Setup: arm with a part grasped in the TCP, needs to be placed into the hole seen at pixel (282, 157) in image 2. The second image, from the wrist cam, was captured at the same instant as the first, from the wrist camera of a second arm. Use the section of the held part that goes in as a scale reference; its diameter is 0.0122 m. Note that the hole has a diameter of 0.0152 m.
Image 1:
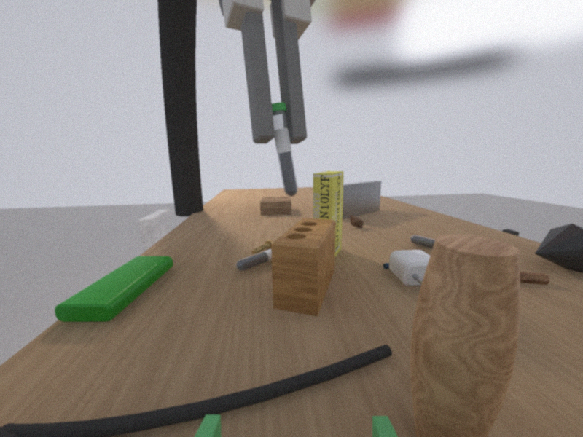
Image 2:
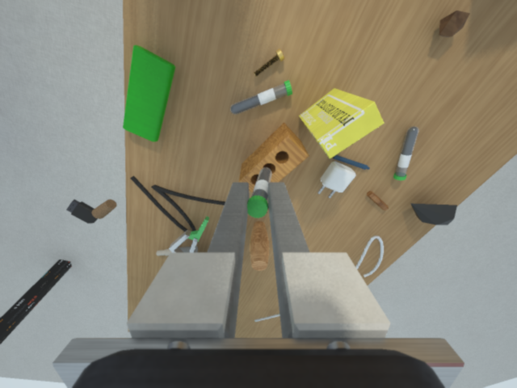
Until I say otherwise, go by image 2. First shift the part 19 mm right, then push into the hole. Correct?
Not yet. Swing the part's rear end 6° right and 8° to the far side, pivoting on its tip. Then make that move, and push it straight in.
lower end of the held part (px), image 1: (292, 196)
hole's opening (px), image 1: (309, 223)
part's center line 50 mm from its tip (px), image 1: (281, 136)
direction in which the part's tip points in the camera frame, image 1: [0.18, 0.97, 0.17]
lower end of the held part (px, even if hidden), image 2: (266, 171)
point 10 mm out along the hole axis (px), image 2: (283, 161)
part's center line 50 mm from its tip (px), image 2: (260, 193)
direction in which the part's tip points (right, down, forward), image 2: [0.12, -0.44, 0.89]
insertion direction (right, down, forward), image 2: [0.00, -0.55, 0.83]
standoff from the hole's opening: 27 mm
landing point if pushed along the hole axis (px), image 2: (265, 160)
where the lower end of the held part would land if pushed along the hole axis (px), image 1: (292, 227)
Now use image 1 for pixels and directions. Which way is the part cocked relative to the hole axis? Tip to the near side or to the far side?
near side
